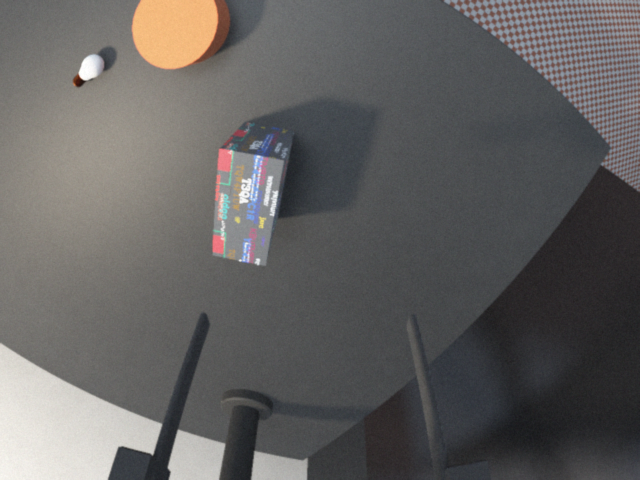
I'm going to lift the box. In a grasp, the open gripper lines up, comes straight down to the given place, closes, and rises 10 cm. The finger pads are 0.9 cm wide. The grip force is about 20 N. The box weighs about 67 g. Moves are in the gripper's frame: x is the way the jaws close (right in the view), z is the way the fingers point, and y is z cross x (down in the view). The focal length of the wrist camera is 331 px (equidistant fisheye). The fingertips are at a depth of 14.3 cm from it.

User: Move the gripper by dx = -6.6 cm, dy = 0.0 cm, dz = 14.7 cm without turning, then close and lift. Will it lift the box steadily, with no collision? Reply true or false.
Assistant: true
